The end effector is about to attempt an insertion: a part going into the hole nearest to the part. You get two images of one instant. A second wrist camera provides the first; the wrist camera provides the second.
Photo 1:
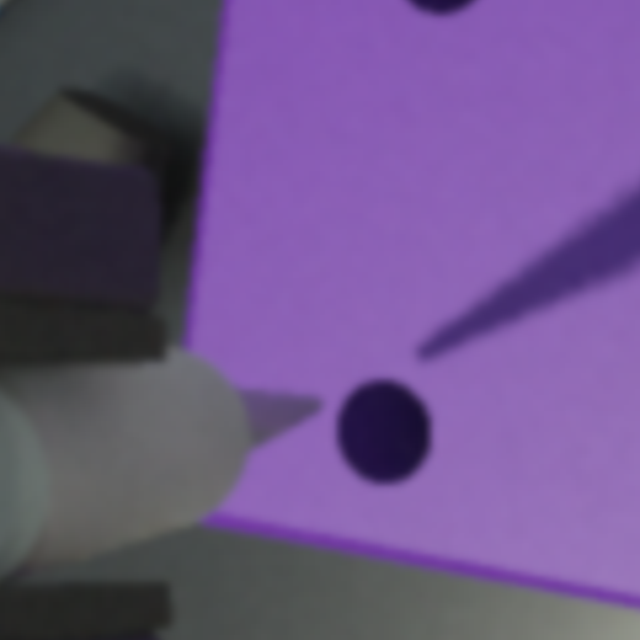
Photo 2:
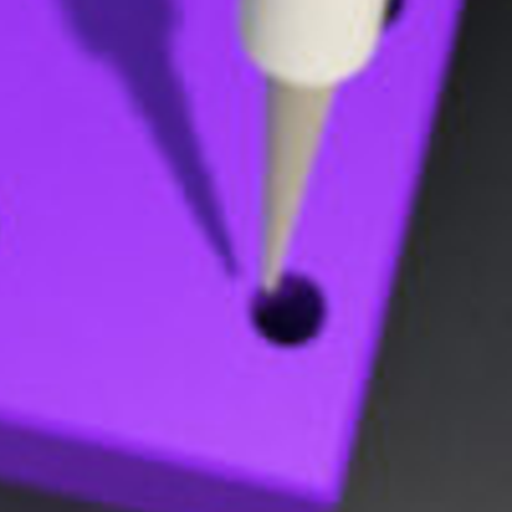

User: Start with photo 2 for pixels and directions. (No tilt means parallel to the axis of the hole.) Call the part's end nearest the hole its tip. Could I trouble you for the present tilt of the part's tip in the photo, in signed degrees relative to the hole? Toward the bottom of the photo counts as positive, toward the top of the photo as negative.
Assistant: +15°
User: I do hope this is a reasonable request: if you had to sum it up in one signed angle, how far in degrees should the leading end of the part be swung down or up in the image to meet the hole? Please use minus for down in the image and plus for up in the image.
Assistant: +15°
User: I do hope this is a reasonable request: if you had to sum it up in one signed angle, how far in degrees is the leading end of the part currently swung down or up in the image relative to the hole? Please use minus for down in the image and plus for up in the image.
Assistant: -15°
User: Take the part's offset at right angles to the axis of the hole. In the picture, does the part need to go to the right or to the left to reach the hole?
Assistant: It needs to go to the right.
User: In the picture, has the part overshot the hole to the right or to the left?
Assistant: It has overshot to the left.
